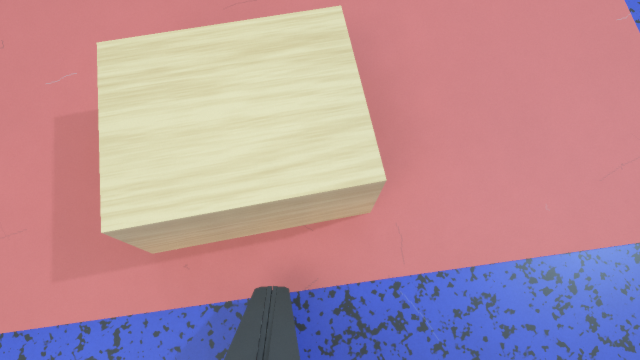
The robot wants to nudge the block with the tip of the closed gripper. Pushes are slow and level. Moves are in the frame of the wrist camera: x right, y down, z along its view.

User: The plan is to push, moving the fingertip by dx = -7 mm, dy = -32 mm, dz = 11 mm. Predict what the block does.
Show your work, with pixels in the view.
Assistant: The push goes from [272, 292] to [251, 173].
In the view, it goes mostly up.
The center of mass is at [243, 133]. Projected to the push's height, it's at [246, 140].
The push's line passes through the center of mass.
Pushing up, through the center of mass, slides it with almost no turn.
Answer: It slides along with almost no turn.
